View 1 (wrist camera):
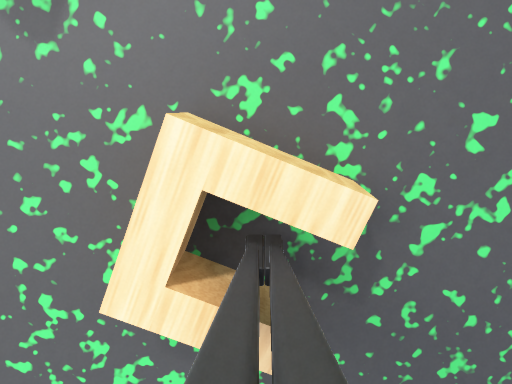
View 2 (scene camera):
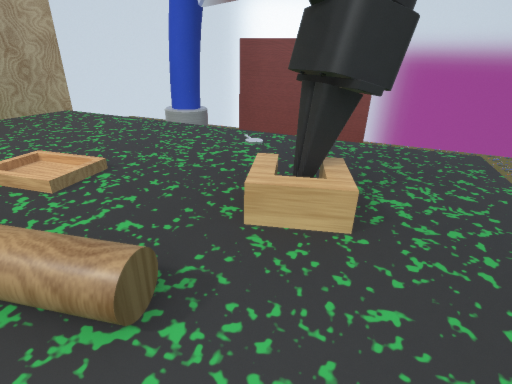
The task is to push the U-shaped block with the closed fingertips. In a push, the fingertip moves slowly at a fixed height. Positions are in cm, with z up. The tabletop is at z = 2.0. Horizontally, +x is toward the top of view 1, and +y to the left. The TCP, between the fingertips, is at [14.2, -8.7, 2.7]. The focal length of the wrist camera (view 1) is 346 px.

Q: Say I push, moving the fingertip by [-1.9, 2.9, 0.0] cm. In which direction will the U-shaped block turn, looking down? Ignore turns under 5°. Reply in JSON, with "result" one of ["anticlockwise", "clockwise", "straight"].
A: {"result": "clockwise"}

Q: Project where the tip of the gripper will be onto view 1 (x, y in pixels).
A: [200, 282]

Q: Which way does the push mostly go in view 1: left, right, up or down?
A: left
